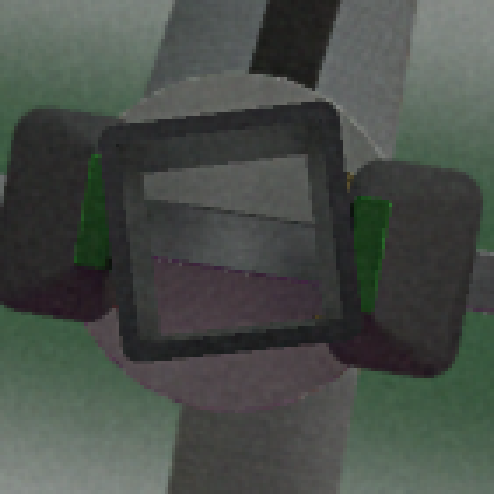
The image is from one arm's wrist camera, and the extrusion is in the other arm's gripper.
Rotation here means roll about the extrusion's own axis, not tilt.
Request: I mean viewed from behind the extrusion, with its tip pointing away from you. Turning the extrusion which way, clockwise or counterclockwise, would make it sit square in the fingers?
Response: Counterclockwise
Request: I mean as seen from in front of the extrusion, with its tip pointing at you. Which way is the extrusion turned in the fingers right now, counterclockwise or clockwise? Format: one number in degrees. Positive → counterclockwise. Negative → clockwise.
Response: 16
